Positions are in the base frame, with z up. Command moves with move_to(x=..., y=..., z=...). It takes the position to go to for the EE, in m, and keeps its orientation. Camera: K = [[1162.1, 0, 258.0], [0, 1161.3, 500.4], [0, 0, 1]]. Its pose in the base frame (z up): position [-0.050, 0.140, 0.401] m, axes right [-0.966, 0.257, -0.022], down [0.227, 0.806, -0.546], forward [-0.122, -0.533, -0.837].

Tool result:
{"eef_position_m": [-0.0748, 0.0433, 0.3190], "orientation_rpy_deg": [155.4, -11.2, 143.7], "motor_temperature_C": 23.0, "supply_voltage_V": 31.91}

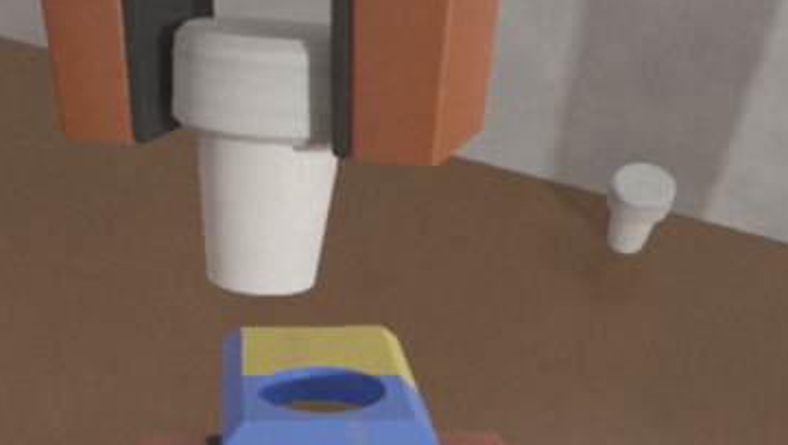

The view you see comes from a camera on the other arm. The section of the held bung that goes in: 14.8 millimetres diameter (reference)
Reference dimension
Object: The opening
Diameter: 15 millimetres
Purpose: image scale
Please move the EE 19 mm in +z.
move_to(x=-0.0748, y=0.0433, z=0.3380)

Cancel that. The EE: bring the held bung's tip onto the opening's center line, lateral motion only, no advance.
move_to(x=-0.0805, y=0.0487, z=0.3210)
